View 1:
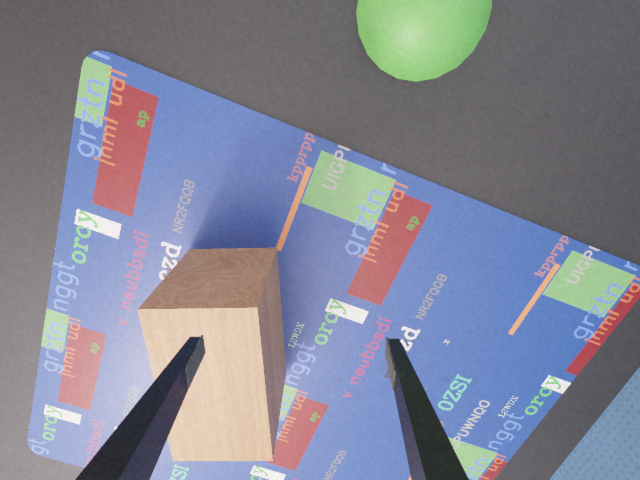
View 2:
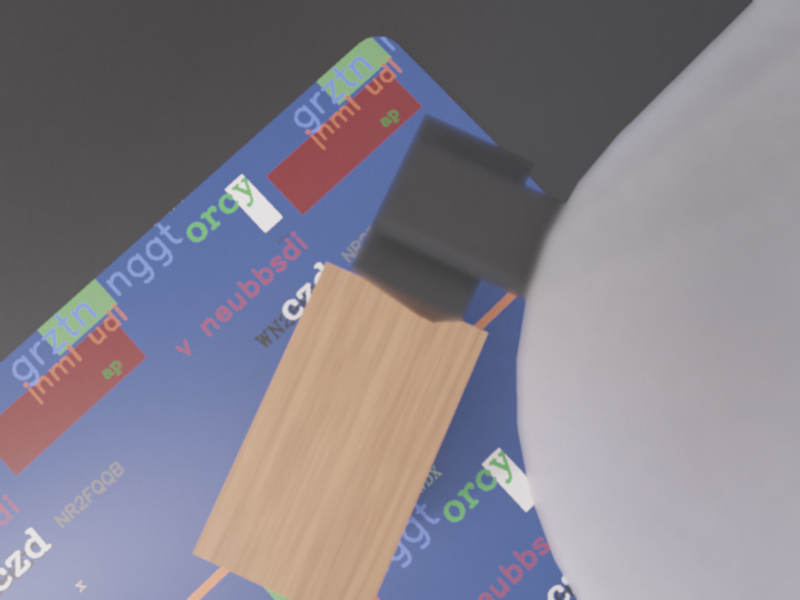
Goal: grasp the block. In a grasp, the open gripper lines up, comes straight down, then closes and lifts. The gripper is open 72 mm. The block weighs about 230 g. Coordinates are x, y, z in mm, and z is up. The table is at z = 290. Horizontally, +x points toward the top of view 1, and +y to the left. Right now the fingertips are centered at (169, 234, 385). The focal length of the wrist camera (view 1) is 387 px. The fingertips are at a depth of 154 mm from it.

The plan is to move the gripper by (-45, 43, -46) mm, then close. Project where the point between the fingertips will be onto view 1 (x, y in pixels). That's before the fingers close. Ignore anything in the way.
(224, 360)

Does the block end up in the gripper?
Yes

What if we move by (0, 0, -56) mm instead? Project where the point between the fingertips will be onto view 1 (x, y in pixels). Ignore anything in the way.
(303, 279)

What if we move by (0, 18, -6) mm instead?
(251, 335)

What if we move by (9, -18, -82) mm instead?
(336, 245)

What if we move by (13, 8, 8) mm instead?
(270, 327)

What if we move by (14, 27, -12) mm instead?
(231, 298)

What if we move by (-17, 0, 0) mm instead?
(295, 378)
